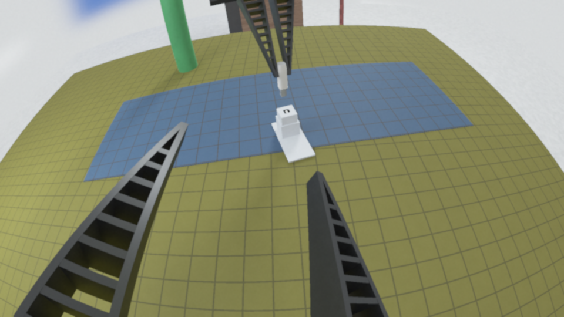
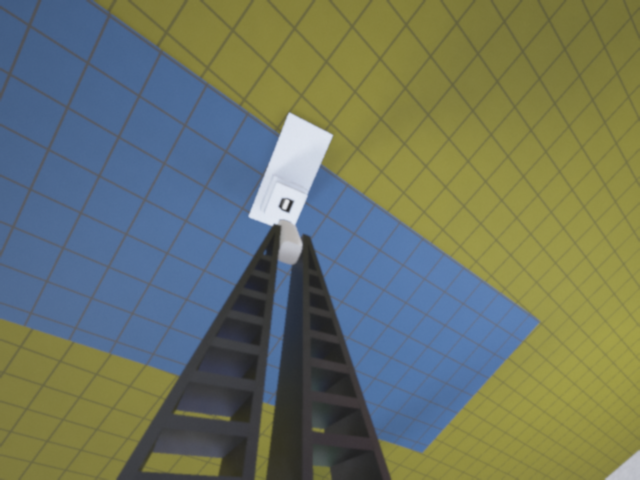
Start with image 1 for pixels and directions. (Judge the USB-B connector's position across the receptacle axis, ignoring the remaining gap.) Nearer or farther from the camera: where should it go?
nearer
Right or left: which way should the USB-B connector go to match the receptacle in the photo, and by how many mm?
Right, 2 mm
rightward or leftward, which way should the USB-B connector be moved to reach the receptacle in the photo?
rightward
